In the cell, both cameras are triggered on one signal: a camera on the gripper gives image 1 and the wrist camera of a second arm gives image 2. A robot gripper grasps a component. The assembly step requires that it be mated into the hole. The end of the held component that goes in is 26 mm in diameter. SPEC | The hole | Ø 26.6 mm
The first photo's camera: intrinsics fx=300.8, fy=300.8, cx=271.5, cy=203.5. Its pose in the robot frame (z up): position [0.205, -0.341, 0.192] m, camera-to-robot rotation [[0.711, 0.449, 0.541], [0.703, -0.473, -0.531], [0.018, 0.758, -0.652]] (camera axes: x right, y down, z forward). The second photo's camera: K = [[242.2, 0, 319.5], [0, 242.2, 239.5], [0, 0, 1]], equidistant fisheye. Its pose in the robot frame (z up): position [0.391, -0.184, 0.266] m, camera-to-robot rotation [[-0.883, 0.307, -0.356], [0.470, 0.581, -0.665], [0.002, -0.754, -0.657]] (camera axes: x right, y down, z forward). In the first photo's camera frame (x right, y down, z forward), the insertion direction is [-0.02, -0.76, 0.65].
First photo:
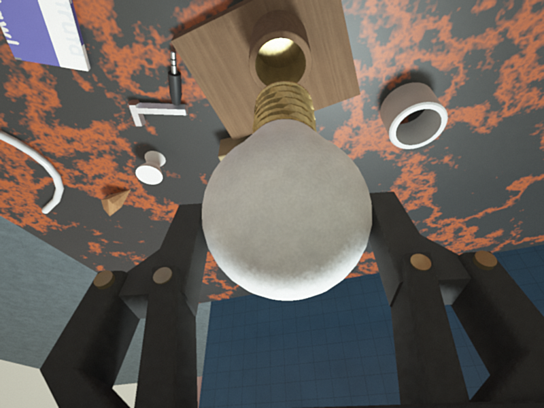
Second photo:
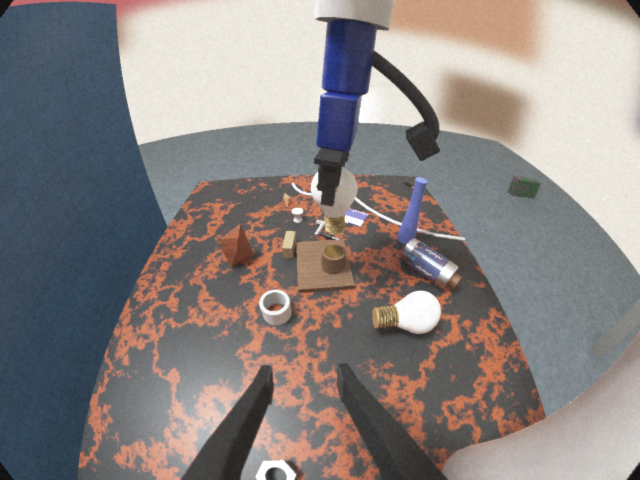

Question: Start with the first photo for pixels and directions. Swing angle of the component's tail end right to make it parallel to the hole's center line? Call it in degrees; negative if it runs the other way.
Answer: +2
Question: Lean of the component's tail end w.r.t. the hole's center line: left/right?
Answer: Left
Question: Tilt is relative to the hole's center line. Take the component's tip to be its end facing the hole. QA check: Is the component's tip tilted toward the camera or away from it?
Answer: The tip is tilted 4° toward the camera.
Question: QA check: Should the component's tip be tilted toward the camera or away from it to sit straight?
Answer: The tip should be tilted 4° away from the camera.
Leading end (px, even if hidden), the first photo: (283, 106)
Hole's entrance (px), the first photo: (280, 65)
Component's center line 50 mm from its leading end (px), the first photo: (285, 195)
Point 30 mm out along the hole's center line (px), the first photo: (282, 95)
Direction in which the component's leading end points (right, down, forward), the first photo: [0.01, -0.80, 0.60]
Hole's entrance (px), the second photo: (333, 251)
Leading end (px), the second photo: (335, 229)
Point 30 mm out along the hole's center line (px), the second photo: (334, 234)
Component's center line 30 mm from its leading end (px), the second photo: (334, 209)
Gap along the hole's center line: 39 mm
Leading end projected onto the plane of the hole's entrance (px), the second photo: (333, 251)
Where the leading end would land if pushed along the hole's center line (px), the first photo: (280, 65)
